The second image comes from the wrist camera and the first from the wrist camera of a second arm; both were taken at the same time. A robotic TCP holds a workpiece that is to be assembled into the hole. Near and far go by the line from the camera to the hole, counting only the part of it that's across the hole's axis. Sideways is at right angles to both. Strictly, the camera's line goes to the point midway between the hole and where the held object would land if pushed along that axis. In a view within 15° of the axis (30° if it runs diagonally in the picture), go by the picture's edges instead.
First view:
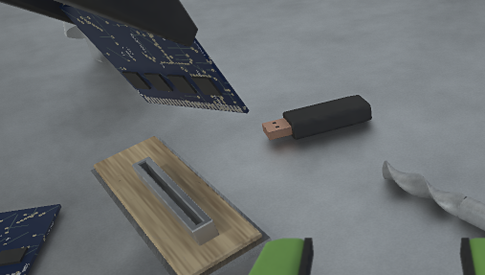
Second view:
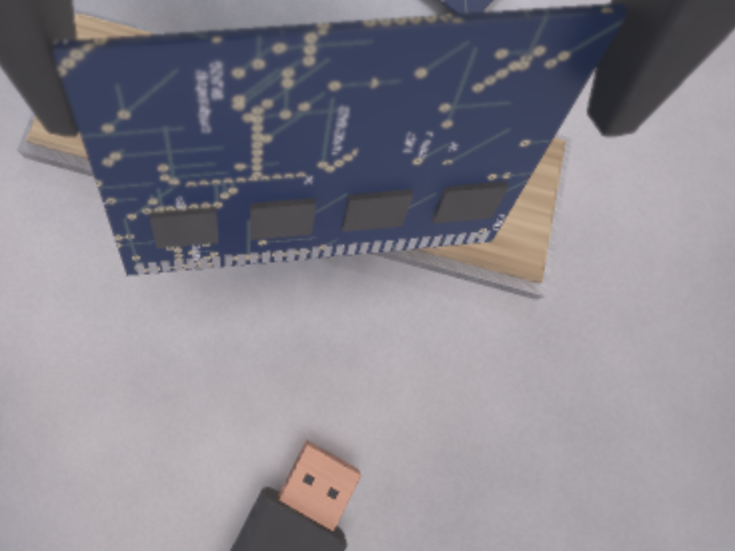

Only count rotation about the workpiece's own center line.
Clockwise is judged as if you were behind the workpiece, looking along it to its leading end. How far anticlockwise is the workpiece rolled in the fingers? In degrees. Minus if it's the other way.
6
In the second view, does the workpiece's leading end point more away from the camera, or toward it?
Away
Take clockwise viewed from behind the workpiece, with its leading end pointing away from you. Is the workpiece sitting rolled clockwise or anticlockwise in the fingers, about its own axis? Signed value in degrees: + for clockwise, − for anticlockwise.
-6
